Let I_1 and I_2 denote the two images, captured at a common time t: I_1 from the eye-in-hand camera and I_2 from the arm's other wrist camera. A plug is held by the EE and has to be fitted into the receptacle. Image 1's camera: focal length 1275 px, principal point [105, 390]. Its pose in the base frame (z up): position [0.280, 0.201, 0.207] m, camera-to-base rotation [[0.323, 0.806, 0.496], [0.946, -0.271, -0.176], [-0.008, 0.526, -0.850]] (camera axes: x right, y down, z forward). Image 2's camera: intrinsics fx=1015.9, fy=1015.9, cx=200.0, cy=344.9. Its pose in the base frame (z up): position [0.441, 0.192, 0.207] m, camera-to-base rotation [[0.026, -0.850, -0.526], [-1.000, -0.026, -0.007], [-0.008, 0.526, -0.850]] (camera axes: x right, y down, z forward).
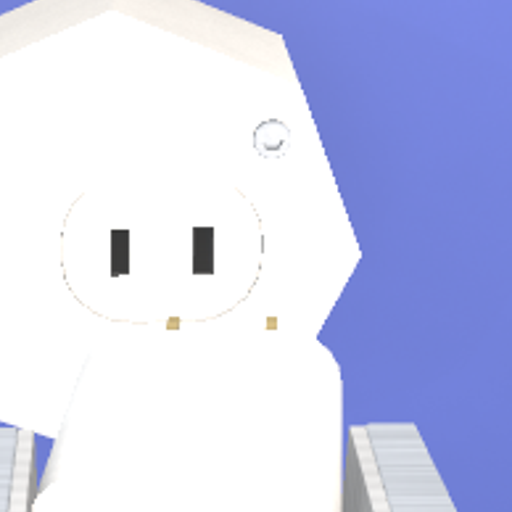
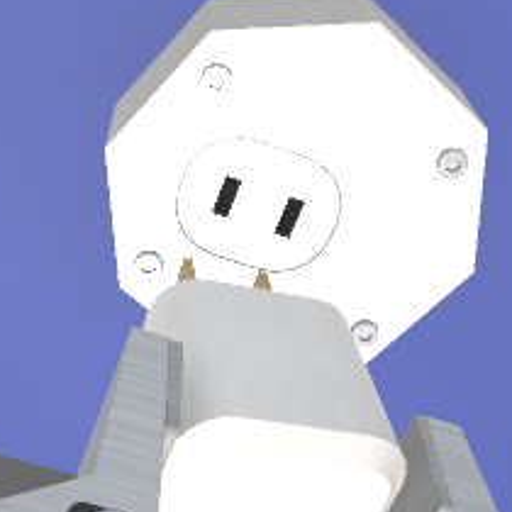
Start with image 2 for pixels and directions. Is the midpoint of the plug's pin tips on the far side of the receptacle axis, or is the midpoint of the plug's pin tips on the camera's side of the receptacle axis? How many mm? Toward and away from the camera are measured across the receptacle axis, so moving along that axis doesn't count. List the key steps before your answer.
Image 2: tip at [219, 279], receptacle at [258, 207]
Image 1: tip at [223, 336], receptacle at [161, 252]
Let g be the gap along the axis, d the offset away from image 2's camera, and s the offset to the right in image 2
s ≈ -7.5 mm
In image 2 it looks 11.0 mm out along the axis: 0.41 g + 0.91 d + 0.04 s = 11.0
In image 1 it looks 11.7 mm out along the axis: 0.43 g - 0.85 d + 0.3 s = 11.7
Solving: g = 30.1 mm, d = -1.2 mm
Answer: 1.2 mm to the camera's side
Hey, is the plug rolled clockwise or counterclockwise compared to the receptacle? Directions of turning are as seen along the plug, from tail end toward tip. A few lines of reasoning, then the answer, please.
Across its tip, its midline runs from [178, 272] to [260, 287]
Matched to the receptacle, that would run from [179, 270] to [259, 289]
So it's rolled about 4° counterclockwise
Answer: Counterclockwise
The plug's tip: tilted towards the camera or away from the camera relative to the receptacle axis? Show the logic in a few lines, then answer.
If it were straight, the plug would be seen about 28° from end-on
It's seen about 33° from end-on
Its tail end leans 33 - 28 = 5° away from the camera, so its tip points towards the camera
Answer: Towards
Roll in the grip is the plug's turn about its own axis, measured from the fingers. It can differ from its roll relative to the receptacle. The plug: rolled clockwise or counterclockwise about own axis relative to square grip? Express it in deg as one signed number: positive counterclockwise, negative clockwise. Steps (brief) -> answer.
Across its tip, its midline runs from [178, 272] to [260, 287]
Square in the fingers, that would run from [179, 270] to [259, 289]
So it's rolled about 4° counterclockwise
Answer: 4
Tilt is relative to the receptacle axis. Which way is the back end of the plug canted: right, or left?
It's canted right.
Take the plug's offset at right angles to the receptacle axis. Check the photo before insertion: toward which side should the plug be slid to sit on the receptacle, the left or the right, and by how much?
The right, 7.5 mm
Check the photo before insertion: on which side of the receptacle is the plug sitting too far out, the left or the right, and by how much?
The left, 7.5 mm
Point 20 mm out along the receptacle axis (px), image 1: [165, 314]
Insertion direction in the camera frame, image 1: [0.01, -0.53, 0.85]
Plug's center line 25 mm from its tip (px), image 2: [243, 372]
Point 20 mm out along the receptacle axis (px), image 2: [263, 255]
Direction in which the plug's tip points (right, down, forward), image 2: [-0.12, -0.58, 0.80]
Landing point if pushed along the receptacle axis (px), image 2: [218, 204]
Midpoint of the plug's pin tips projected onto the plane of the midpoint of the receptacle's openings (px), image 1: [209, 239]
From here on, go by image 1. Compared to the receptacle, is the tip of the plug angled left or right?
Right.
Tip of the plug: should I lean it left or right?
Left.
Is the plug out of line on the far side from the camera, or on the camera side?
On the camera side, 1.2 mm.
